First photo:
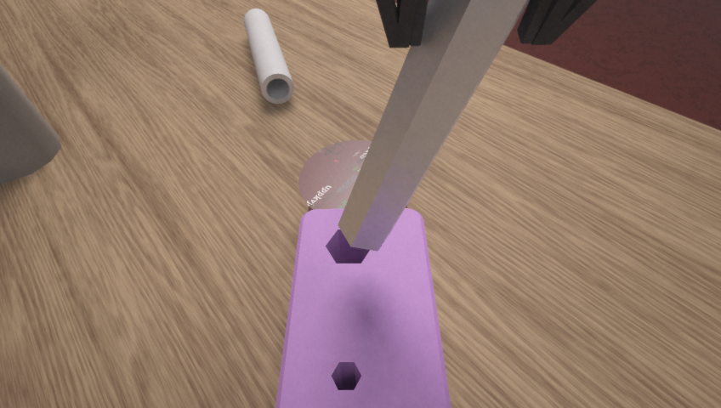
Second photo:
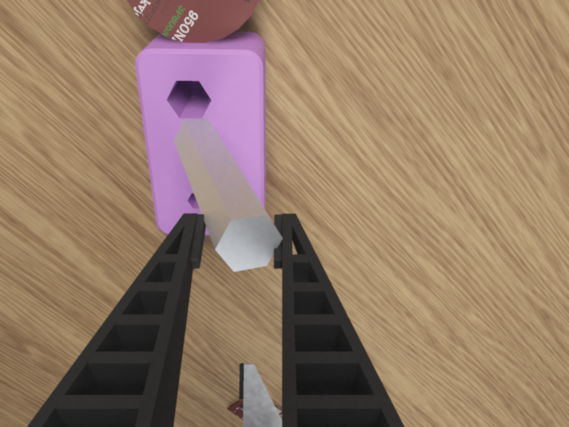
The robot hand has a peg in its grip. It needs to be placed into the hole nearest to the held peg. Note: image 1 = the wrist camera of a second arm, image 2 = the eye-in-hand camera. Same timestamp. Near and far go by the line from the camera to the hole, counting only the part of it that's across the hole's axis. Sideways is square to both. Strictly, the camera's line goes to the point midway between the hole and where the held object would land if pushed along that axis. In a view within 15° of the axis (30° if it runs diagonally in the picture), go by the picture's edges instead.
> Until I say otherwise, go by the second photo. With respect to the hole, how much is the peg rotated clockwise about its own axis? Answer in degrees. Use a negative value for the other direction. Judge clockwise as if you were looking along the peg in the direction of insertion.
-0.4
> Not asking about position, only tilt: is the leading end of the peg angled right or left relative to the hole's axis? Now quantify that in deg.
left, 15.1 degrees
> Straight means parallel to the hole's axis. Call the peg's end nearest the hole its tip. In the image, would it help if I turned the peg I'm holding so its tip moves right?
Yes
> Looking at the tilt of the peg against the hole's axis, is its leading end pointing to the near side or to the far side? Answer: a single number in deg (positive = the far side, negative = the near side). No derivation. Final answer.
+9.5
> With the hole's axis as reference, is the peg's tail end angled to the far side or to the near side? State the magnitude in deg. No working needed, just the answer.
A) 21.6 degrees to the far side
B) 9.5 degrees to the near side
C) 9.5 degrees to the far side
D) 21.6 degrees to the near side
B
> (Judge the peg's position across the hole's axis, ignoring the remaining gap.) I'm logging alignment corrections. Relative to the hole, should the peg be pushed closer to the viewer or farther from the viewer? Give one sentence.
It should be pushed closer to the viewer.
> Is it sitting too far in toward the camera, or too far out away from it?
Too far out away from it
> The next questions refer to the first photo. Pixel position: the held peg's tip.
[364, 229]
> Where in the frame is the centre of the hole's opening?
[349, 245]
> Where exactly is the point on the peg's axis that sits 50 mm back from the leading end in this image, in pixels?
[420, 116]
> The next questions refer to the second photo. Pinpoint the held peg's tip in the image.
[197, 138]
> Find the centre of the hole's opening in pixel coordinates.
[189, 100]
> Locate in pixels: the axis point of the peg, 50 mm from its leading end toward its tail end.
[221, 186]
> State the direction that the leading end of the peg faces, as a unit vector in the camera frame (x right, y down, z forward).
[-0.31, -0.46, 0.83]
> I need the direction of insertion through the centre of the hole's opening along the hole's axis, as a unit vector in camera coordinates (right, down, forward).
[-0.01, -0.50, 0.86]
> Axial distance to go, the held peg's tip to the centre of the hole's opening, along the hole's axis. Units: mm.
23.6 mm
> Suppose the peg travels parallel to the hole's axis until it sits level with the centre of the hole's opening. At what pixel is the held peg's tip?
[204, 119]
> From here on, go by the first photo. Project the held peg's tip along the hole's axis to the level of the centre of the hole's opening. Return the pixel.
[364, 263]
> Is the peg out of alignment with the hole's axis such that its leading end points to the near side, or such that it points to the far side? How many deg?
near side, 1.0 degrees
